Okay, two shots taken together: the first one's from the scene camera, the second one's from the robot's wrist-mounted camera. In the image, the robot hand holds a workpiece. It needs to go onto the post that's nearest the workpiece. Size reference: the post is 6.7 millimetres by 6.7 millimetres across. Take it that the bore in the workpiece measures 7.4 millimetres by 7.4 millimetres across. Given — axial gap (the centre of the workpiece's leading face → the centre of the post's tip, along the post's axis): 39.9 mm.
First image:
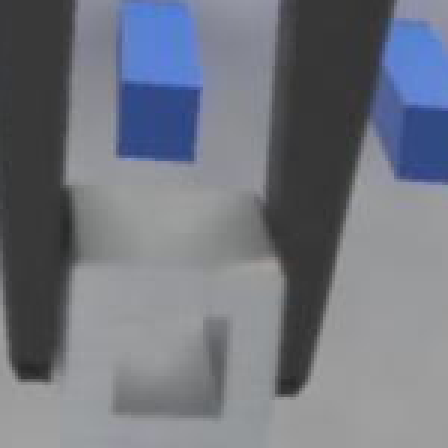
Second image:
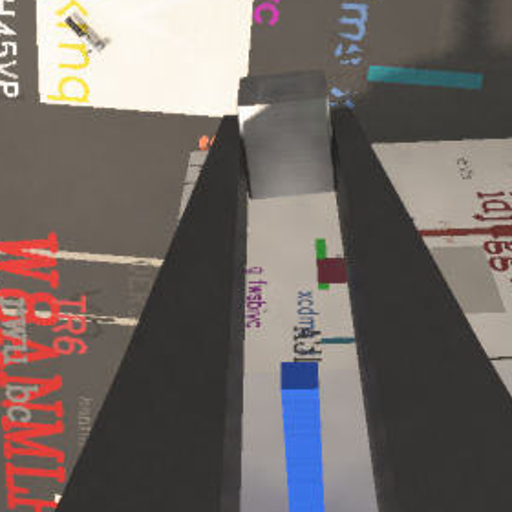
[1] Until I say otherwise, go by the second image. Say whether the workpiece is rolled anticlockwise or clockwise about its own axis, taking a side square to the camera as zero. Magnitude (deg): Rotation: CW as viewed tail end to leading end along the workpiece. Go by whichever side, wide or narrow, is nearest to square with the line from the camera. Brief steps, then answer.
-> Across its leading end, its midline runs from [250, 181] to [335, 173]
Square to the camera, that would run from [250, 182] to [335, 172]
So it's rolled about 2° clockwise
Answer: Clockwise, 2°
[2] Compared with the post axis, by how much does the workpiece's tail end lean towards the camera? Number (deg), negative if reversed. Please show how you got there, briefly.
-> Leading end at [292, 177]
10 mm back along its center line: [285, 121]
If it were straight, that would be at [289, 123]
The difference has a component of 3.0 px further from the camera
At about 2.94 px/mm, that's 3.0 / 2.94 = 1.0 mm
Its tail end leans asin(1.0 / 10) = 6° that way, so its leading end points nearer to the camera
Answer: -6
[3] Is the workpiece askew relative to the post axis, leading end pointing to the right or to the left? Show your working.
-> Leading end at [292, 177]
10 mm back along its center line: [285, 121]
If it were straight, that would be at [289, 123]
The difference has a component of 3.6 px to the left
At about 6.3 px/mm, that's 3.6 / 6.3 = 0.6 mm
Its tail end leans asin(0.6 / 10) = 3° that way, so its leading end points to the right
Answer: Right
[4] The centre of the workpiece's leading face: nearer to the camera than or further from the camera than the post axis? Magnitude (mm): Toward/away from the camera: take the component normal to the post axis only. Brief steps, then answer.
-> The second image: leading end at [292, 177], post at [299, 375]
The first image: leading end at [155, 278], post at [158, 122]
Let g be the gap along the axis, d the offset away from the second image's camera, and s the offset to the right in the second image
s ≈ 0.6 mm
In the second image it looks 30.7 mm out along the axis: 0.72 g + 0.69 d = 30.7
In the first image it looks 11.1 mm out along the axis: 0.21 g + 0.97 d - 0.13 s = 11.1
Solving: g = 39.9 mm, d = 2.9 mm
Answer: Further, 2.9 mm
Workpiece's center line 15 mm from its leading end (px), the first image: [170, 361]
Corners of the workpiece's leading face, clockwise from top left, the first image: [64, 181], [260, 190], [244, 372], [52, 364]
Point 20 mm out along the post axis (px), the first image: [162, 176]
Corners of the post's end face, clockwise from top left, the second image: [281, 362], [317, 361], [319, 388], [280, 389]
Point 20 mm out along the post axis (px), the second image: [294, 286]
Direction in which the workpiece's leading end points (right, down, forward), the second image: [0.13, 0.93, 0.33]
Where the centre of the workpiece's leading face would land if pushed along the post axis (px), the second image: [302, 363]
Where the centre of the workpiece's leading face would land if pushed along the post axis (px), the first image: [149, 154]
